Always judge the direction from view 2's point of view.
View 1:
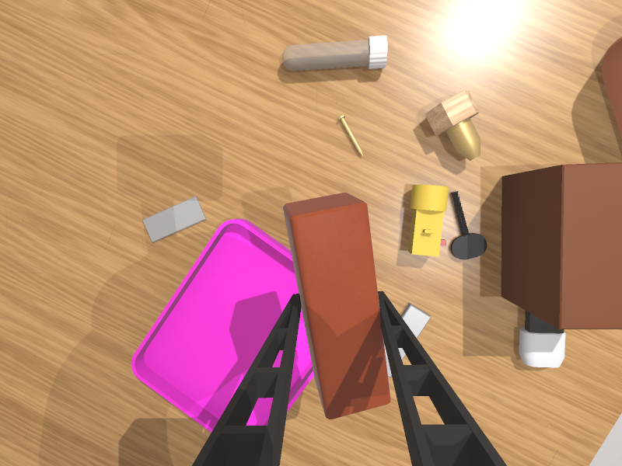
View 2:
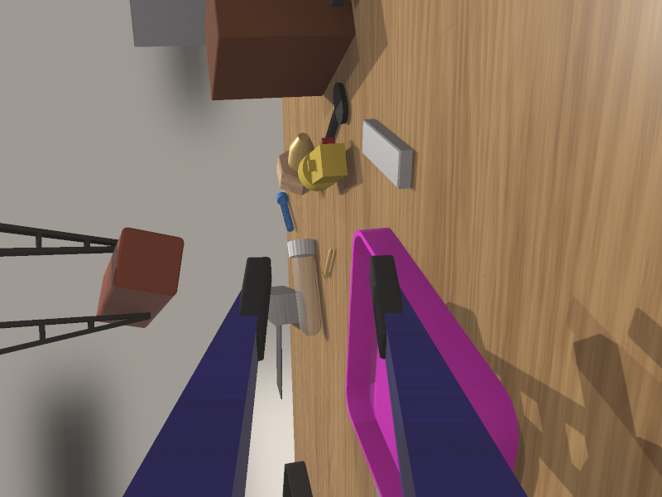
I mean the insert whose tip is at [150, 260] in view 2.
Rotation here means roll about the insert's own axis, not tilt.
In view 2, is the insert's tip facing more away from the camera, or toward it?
Toward
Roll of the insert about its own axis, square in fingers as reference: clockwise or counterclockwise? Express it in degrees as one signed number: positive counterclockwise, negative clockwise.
-13
